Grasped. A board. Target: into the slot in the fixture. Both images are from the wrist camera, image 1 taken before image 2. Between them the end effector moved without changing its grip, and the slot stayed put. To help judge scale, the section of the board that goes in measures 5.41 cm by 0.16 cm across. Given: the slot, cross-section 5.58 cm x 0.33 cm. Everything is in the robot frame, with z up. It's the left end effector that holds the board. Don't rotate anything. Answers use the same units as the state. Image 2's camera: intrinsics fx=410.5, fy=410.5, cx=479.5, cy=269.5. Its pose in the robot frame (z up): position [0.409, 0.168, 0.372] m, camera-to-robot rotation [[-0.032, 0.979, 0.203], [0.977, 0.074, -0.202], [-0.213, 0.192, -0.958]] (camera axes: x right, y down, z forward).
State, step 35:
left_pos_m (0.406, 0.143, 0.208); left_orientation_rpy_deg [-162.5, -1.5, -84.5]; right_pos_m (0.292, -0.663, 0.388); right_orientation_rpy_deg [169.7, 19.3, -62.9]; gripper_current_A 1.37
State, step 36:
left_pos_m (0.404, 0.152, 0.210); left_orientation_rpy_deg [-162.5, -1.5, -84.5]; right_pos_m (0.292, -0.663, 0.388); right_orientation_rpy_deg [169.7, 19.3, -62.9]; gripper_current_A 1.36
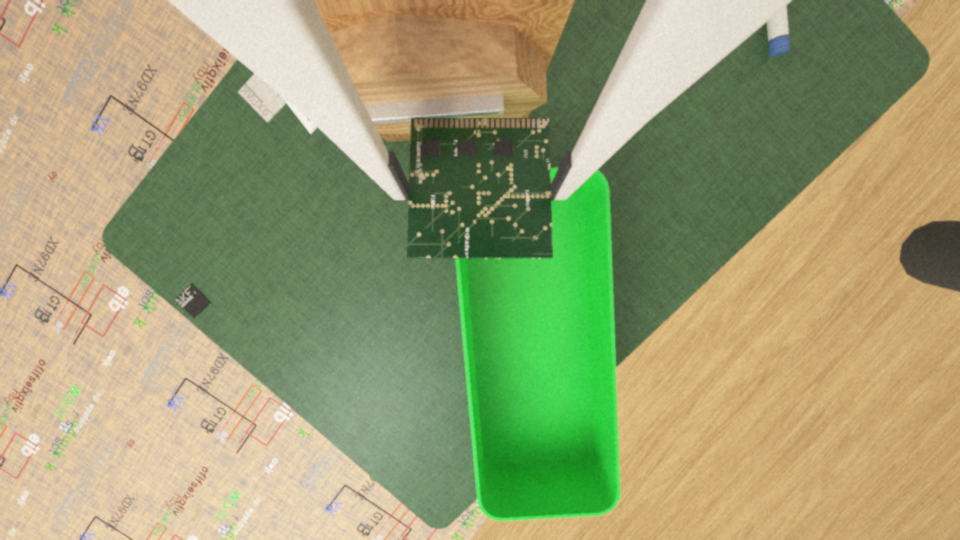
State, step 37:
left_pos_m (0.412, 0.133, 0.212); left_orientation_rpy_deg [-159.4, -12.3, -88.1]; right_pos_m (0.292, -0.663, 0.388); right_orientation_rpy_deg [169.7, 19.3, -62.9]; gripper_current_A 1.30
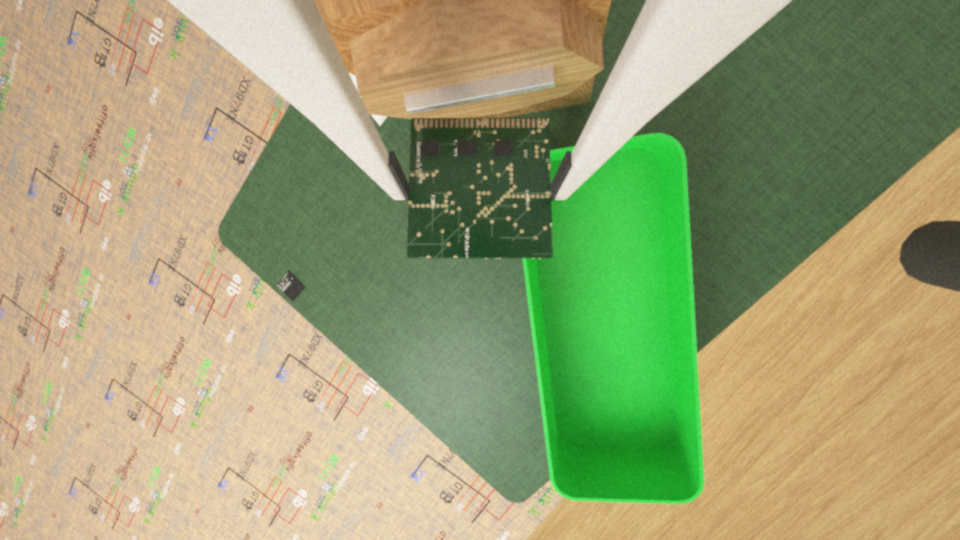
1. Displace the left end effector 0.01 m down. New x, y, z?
(0.412, 0.133, 0.202)
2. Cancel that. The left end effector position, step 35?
(0.406, 0.143, 0.208)
